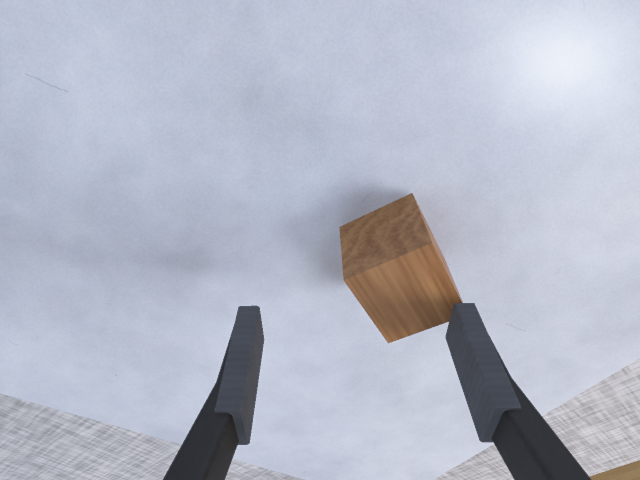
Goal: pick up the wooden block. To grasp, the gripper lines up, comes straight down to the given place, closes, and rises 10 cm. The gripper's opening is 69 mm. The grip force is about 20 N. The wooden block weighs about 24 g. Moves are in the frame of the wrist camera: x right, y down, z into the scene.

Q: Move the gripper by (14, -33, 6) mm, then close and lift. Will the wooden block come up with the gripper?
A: Yes.

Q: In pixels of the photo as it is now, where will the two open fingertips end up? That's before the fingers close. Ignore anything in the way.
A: (299, 235) and (478, 233)

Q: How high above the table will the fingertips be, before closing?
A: 10 mm

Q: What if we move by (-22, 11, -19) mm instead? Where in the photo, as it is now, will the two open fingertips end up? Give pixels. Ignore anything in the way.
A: (186, 368) and (400, 365)

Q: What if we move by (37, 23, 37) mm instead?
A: (352, 356) and (501, 354)
